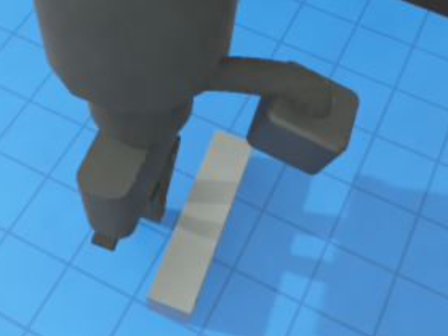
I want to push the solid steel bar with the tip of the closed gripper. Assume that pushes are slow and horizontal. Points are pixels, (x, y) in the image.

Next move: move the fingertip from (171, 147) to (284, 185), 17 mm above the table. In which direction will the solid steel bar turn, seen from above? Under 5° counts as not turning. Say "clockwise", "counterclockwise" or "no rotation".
clockwise
